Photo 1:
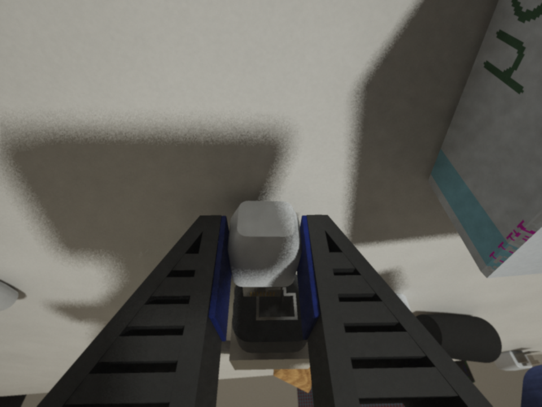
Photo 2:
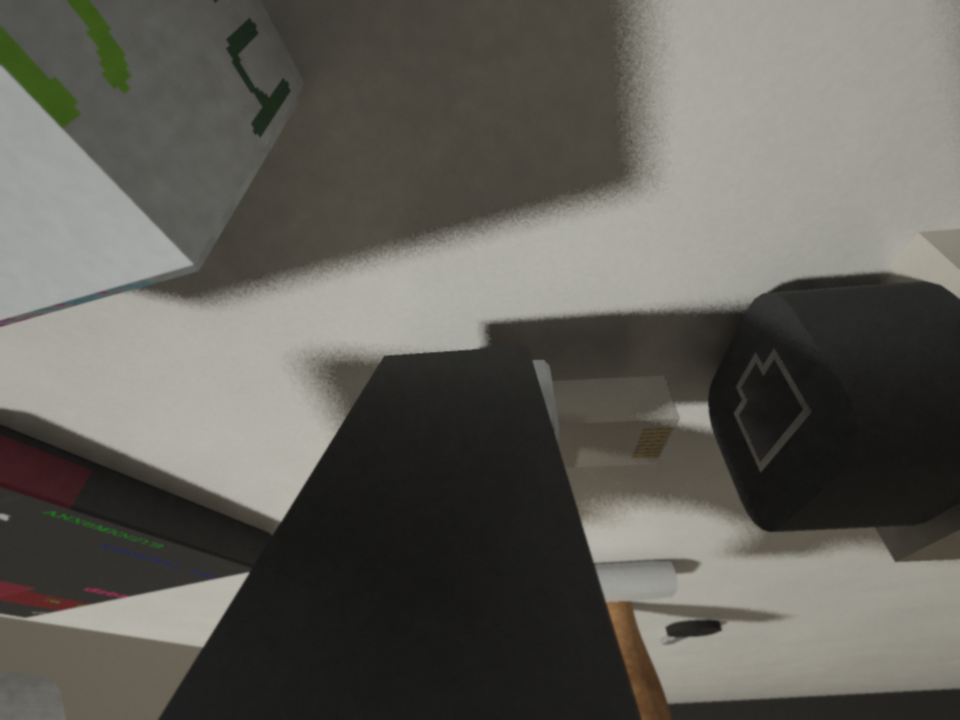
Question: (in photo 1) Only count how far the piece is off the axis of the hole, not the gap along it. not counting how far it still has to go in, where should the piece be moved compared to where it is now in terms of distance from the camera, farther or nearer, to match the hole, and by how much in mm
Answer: nearer, 2 mm
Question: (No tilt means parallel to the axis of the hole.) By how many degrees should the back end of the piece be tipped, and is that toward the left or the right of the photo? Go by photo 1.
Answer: 2°, toward the left.
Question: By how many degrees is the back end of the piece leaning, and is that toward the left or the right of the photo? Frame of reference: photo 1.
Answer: 2°, toward the right.
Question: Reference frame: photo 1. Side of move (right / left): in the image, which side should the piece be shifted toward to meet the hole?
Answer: Right
